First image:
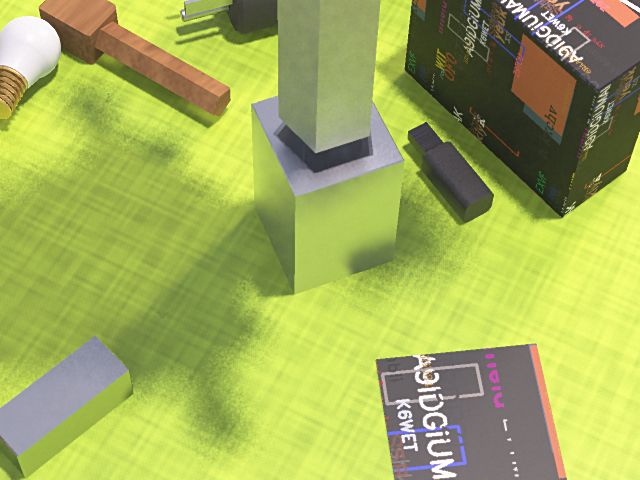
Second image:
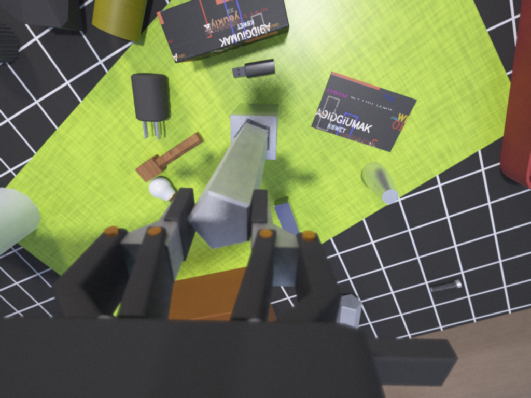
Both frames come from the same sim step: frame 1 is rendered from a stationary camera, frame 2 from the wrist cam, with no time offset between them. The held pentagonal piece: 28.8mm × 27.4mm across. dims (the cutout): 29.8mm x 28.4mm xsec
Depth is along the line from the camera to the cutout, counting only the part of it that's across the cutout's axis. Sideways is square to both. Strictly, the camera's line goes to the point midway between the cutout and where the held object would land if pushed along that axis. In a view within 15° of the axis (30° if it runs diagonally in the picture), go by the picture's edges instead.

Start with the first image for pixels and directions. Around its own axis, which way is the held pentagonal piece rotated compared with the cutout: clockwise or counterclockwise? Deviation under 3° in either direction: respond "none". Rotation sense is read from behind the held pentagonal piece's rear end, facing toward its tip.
none

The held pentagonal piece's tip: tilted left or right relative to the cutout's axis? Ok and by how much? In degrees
0°

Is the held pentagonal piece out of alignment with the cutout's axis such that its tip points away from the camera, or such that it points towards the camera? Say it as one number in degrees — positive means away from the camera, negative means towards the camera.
0

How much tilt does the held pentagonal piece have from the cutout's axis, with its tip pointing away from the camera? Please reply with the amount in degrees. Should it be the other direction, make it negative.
0

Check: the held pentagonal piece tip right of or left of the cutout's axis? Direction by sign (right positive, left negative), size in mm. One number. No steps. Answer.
0

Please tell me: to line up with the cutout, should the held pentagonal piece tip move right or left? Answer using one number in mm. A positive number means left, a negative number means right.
0

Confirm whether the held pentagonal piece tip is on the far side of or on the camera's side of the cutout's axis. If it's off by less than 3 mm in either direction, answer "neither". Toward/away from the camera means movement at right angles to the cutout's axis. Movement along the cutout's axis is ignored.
neither
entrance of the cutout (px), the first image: (326, 131)
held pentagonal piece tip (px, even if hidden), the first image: (327, 116)
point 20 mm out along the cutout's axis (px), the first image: (328, 91)
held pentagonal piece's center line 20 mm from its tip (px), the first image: (328, 76)
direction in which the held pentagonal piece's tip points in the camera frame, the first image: [-0.02, 0.53, 0.85]
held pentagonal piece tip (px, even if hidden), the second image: (252, 140)
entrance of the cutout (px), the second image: (253, 138)
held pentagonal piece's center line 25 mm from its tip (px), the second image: (248, 149)
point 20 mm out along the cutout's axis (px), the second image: (250, 144)
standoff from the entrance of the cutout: 7 mm
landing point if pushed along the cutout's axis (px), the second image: (253, 138)
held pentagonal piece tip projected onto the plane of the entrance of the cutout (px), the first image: (326, 130)
